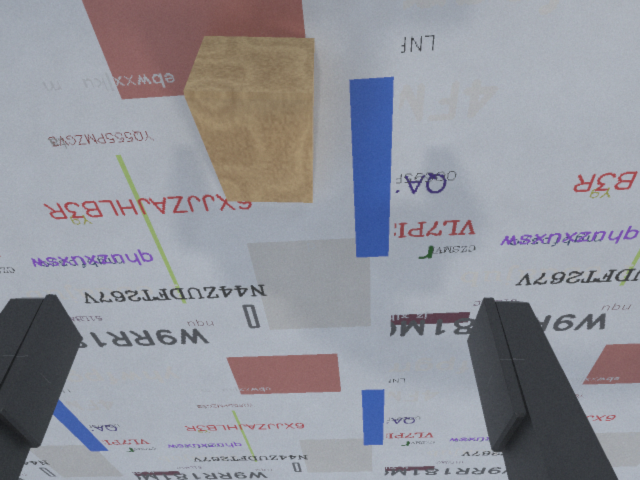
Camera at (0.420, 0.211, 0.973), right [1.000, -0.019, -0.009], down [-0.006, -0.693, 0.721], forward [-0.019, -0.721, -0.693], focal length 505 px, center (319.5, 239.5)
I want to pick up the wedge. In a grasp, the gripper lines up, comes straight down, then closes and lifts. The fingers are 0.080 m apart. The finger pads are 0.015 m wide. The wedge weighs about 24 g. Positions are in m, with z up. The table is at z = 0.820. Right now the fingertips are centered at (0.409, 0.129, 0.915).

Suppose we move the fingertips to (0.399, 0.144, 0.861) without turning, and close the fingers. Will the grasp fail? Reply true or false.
true

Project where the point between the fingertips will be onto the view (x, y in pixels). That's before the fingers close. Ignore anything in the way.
(244, 102)

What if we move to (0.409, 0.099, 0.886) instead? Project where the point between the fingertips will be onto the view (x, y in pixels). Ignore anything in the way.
(289, 294)

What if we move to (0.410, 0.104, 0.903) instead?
(289, 337)
